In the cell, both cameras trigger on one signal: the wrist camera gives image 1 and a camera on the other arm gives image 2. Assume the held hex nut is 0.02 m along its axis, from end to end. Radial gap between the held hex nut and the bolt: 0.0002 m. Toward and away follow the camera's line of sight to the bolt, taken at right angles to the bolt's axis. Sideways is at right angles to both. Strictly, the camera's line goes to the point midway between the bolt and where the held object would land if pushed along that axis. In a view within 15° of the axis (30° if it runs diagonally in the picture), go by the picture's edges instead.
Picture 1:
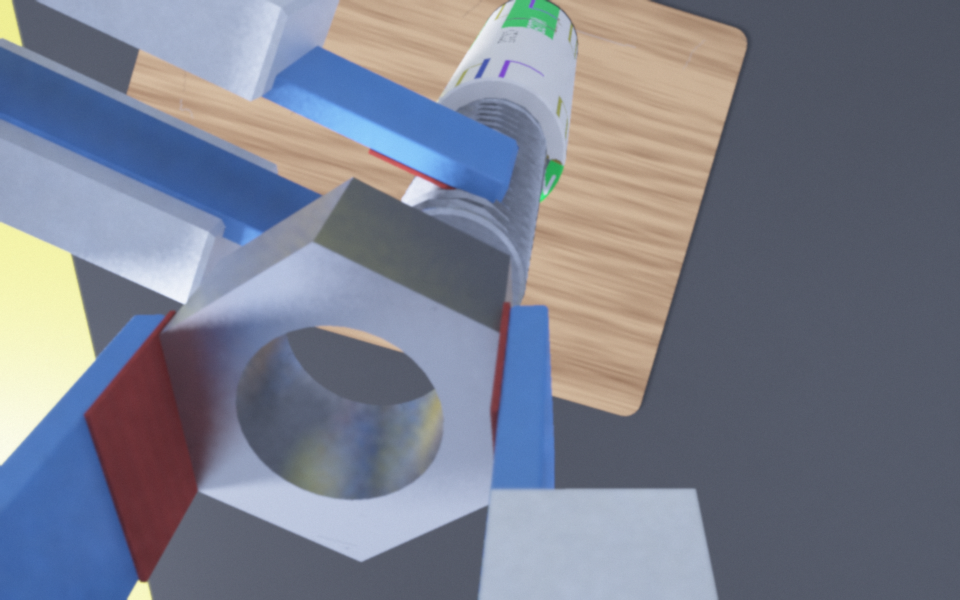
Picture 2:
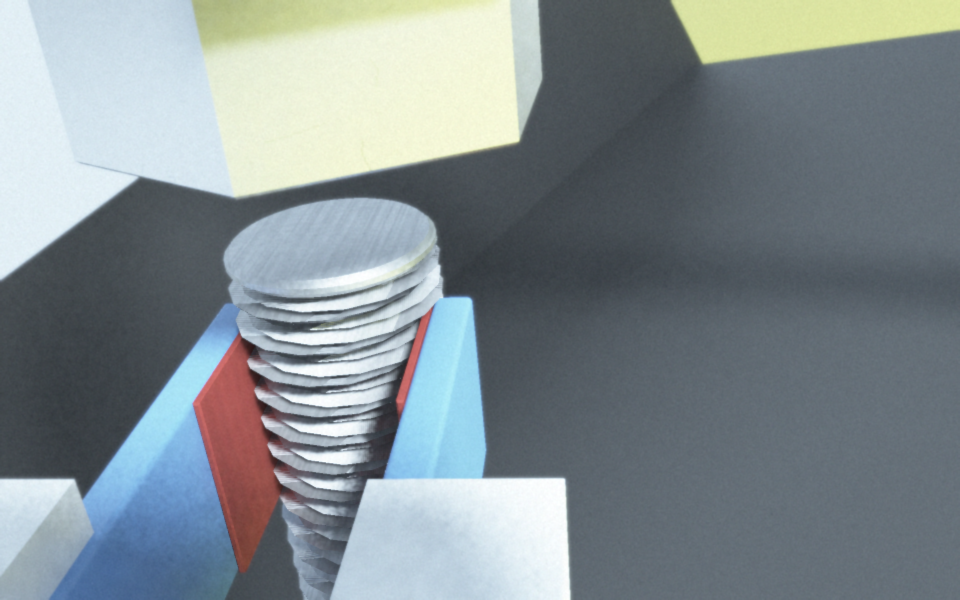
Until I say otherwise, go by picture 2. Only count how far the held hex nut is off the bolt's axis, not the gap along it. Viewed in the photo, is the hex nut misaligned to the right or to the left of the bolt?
Right

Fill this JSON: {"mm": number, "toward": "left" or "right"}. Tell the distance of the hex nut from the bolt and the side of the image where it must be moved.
{"mm": 2, "toward": "left"}

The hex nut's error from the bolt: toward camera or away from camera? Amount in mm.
Toward camera, 8 mm.

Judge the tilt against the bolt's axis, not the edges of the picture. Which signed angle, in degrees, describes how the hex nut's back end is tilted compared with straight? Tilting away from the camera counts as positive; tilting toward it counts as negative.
+2°

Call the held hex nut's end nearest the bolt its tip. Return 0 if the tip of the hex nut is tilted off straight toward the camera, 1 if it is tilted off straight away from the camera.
0
